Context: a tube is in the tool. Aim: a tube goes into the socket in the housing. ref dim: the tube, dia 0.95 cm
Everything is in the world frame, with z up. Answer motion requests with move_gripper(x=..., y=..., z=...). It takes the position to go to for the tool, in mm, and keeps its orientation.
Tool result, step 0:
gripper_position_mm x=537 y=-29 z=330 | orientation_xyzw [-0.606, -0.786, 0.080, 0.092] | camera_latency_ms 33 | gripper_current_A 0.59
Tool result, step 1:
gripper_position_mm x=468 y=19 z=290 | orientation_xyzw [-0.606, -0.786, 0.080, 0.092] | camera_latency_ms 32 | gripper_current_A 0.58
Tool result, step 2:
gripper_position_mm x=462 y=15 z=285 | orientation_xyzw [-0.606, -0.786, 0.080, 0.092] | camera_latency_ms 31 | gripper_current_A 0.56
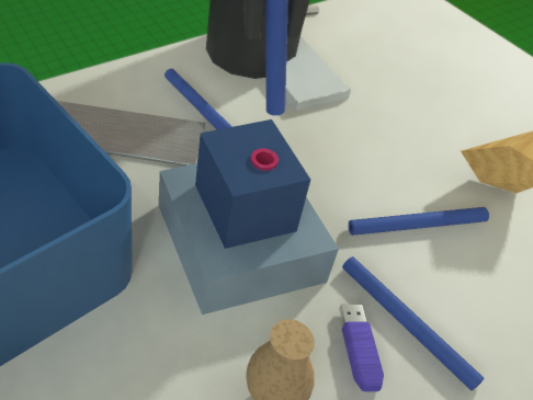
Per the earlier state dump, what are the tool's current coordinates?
x=462 y=15 z=285
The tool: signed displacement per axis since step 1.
x=-6 y=-4 z=-5
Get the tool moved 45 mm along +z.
move_gripper(x=462, y=15, z=330)
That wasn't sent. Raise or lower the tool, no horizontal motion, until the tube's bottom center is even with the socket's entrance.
move_gripper(x=462, y=15, z=250)
